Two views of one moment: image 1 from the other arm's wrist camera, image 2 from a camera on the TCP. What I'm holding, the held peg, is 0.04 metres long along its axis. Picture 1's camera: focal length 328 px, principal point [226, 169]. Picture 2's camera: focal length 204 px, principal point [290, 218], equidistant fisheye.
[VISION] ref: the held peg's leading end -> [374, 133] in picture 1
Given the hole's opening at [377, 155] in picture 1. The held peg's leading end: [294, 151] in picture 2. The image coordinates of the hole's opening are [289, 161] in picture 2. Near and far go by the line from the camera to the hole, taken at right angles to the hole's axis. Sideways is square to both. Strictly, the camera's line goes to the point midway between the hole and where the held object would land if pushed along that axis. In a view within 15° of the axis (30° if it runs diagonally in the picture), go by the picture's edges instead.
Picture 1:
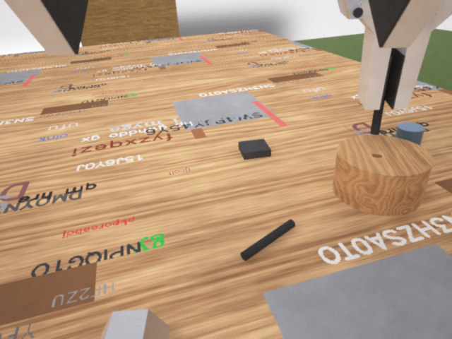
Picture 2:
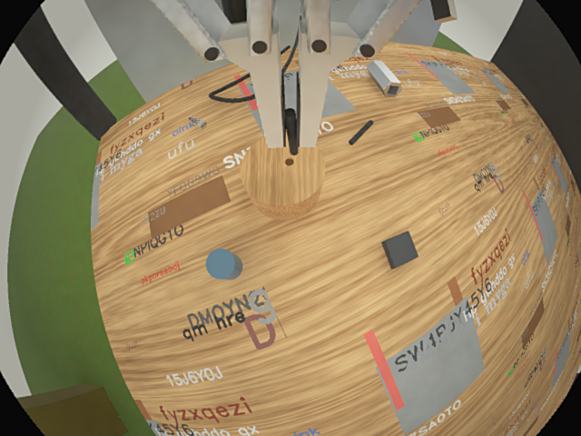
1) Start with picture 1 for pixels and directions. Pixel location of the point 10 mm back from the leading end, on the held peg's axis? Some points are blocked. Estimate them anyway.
[377, 117]
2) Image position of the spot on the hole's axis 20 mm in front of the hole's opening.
[383, 125]
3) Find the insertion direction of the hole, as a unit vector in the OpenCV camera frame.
[0.05, 0.86, 0.50]
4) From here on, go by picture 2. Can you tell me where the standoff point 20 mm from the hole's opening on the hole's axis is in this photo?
[288, 142]
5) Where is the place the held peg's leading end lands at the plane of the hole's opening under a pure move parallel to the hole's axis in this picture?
[294, 164]
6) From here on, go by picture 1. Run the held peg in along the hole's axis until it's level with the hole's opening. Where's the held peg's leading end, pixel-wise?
[370, 153]
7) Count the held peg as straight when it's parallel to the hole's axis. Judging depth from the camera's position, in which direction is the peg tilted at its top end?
Away from the camera's position
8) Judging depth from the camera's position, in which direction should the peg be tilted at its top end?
Toward the camera's position
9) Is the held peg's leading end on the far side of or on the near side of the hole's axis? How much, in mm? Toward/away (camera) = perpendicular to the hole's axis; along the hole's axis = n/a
1.1 mm to the far side
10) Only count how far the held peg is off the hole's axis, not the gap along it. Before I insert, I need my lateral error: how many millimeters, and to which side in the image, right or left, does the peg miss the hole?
3.9 mm, left
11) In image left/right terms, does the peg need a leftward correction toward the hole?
No
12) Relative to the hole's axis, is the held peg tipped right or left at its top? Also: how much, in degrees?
1° left
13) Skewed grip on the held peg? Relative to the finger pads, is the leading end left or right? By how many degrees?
3° left
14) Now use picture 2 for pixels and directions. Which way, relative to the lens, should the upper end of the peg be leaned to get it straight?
Away from the lens
